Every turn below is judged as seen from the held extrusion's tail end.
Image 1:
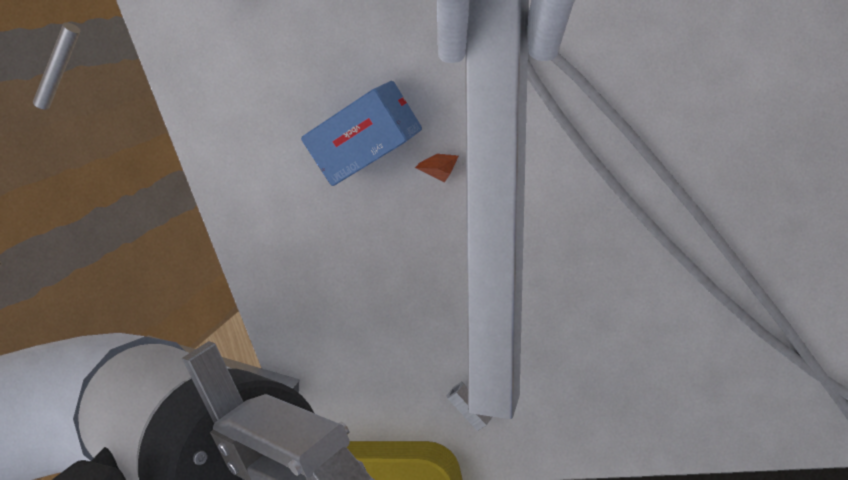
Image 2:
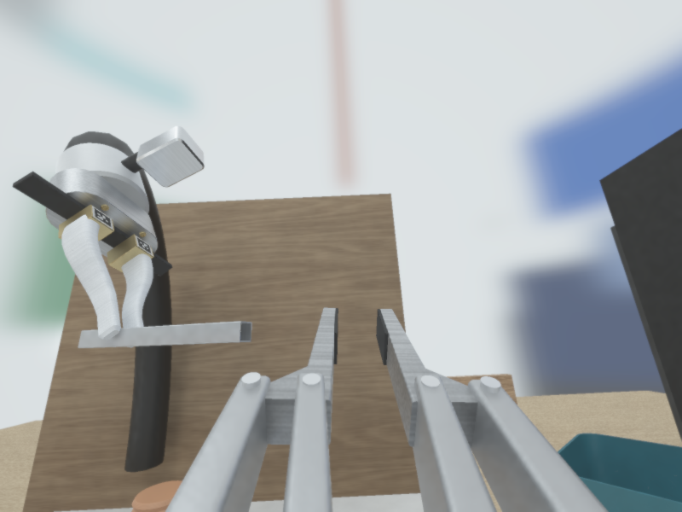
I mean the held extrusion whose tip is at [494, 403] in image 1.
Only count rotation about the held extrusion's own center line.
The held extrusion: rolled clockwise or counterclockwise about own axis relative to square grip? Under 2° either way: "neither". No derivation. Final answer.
clockwise
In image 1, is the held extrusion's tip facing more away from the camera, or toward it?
away
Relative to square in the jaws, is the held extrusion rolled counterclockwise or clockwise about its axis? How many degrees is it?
16.7° clockwise
